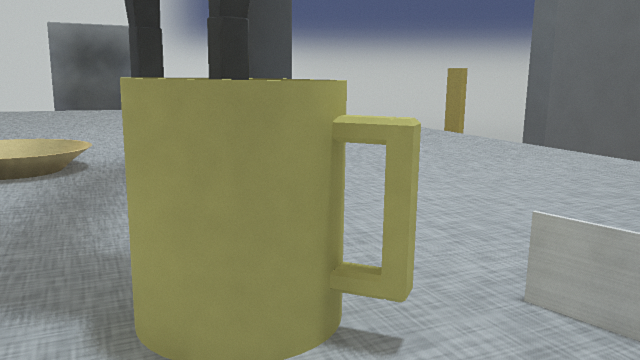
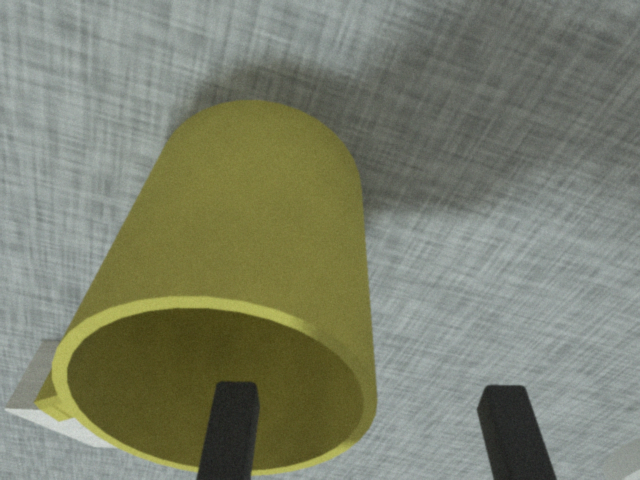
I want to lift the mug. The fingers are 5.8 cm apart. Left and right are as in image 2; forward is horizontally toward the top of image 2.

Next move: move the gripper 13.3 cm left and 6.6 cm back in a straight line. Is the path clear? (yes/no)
no
